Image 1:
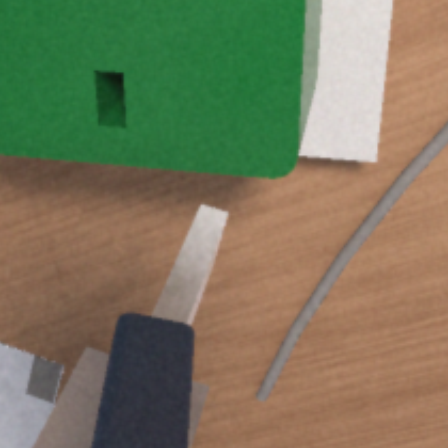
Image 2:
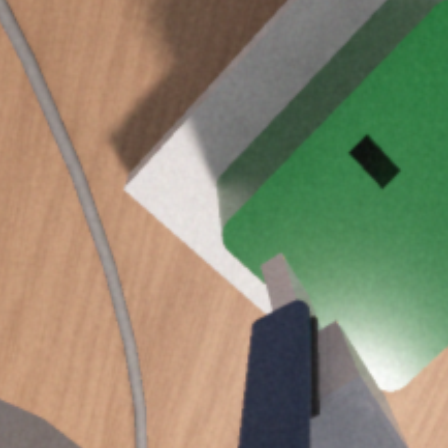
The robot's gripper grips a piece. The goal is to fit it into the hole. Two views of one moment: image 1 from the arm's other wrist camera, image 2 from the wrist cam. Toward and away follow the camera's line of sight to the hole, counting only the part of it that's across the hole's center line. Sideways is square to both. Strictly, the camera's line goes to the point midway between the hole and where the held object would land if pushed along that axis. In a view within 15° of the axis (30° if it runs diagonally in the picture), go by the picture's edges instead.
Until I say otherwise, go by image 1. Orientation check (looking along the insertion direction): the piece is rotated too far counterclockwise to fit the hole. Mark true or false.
False
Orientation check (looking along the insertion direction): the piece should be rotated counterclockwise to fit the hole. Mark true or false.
True
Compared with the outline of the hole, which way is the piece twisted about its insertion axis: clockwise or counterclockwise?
It's twisted clockwise.
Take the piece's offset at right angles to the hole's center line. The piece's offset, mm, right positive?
34.0 mm
